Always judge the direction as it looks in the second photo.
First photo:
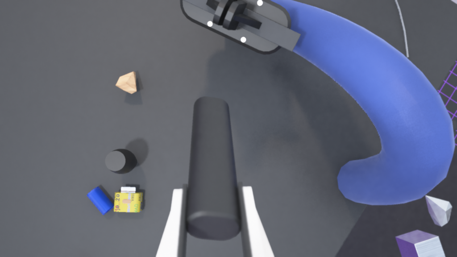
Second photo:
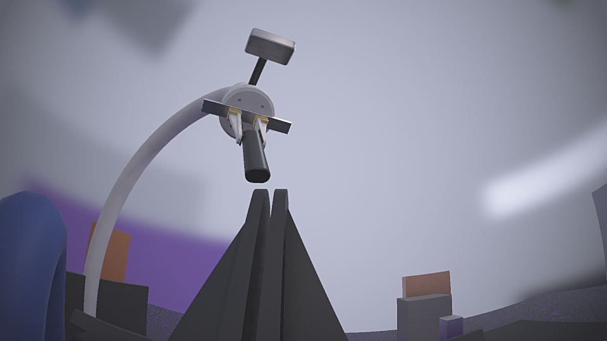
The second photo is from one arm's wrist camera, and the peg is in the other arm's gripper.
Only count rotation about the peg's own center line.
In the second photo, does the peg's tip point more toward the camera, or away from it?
toward
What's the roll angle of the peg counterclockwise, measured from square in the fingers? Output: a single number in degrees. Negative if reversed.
11
